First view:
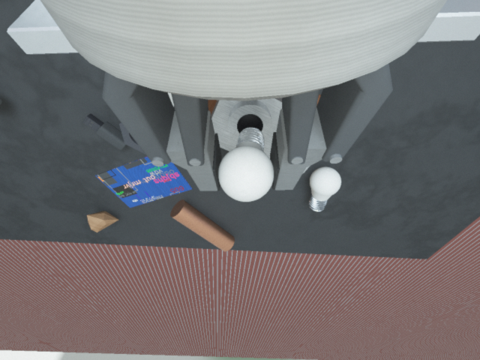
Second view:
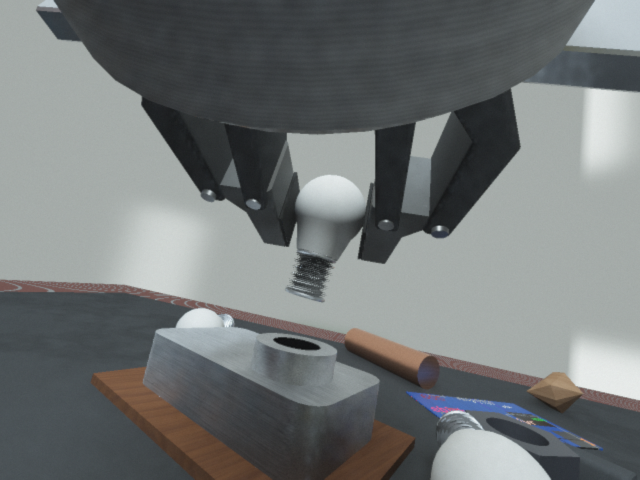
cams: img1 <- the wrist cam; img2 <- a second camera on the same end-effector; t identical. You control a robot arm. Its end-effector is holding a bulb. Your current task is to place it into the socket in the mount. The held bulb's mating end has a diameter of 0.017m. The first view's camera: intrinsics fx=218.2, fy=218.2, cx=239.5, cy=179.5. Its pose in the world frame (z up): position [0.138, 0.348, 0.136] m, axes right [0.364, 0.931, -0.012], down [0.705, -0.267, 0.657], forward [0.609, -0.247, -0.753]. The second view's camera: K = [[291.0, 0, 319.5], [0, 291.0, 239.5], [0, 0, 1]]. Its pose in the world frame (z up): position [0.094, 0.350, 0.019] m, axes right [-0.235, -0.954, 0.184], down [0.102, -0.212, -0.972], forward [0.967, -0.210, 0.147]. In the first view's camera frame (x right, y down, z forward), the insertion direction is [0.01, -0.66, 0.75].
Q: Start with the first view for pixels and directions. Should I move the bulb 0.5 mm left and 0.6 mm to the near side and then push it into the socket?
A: No. That move goes the wrong way. Tilt the bulb's back end 6 degrees right, pivoting on its leading end. Shift the bulb 0.5 mm left and 0.6 mm to the far side. Then push it straight in.
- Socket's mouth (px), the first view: (250,126)
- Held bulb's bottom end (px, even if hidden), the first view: (251,138)
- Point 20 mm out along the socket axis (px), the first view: (250,141)
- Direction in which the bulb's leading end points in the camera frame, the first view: [0.12, -0.66, 0.74]
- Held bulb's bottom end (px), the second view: (304,296)
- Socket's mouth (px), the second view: (296,343)
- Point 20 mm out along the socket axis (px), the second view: (306,291)
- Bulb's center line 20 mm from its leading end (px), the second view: (319,247)
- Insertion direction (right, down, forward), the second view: [-0.18, 0.97, -0.15]
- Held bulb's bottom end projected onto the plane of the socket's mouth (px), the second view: (295,343)
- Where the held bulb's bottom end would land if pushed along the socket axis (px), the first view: (250,125)
